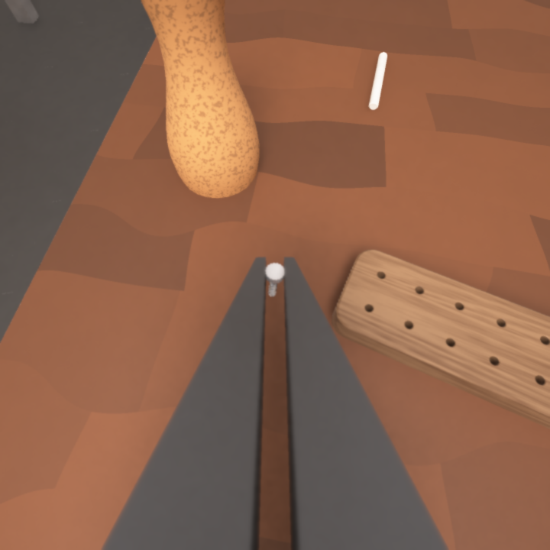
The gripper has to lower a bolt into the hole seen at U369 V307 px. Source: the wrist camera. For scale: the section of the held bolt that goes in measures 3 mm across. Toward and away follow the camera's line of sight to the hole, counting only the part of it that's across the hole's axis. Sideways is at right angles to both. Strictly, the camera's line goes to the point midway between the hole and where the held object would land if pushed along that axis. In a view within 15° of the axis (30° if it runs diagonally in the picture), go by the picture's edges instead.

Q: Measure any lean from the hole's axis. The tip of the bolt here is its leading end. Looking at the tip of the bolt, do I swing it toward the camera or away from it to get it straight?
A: Away
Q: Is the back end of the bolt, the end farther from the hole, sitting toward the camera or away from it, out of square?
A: Away from it
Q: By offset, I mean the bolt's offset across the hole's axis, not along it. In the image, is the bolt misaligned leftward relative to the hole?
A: Yes
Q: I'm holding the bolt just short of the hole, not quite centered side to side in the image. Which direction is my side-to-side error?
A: Leftward.
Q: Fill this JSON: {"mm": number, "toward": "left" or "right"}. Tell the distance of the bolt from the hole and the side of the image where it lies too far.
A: {"mm": 41, "toward": "left"}
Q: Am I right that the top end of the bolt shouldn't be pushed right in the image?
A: Yes
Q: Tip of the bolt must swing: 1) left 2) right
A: 2
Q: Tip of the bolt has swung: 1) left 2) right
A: 1
